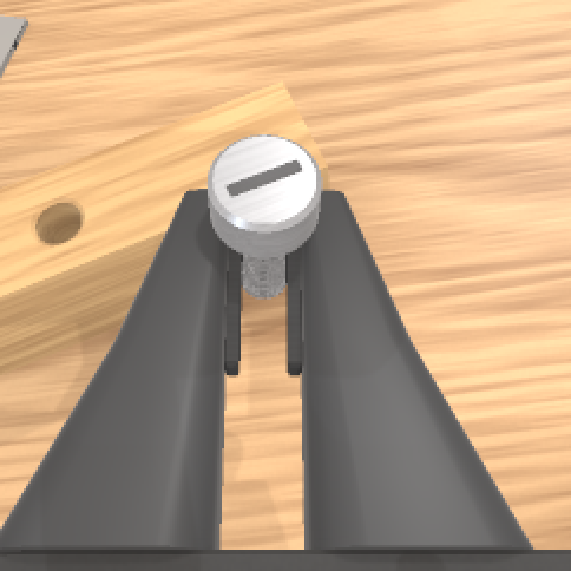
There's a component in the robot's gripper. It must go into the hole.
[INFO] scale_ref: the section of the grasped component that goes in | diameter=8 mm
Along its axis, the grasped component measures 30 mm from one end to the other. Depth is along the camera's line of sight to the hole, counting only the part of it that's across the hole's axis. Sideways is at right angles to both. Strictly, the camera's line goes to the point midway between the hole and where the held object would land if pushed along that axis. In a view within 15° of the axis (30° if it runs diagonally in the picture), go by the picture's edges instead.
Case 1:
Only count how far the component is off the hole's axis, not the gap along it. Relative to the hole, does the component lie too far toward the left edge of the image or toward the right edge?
It lies too far toward the right edge.
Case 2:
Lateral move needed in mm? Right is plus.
-26.7 mm
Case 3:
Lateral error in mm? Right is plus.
26.7 mm
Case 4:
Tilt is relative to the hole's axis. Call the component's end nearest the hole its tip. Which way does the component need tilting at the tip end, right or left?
Right
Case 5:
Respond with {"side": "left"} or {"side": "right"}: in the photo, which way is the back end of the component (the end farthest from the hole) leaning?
{"side": "right"}
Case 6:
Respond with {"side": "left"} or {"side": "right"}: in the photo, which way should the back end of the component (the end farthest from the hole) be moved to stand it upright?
{"side": "left"}
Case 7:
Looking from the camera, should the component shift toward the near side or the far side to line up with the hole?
Far side
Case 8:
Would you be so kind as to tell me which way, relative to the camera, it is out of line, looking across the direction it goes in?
Toward the camera
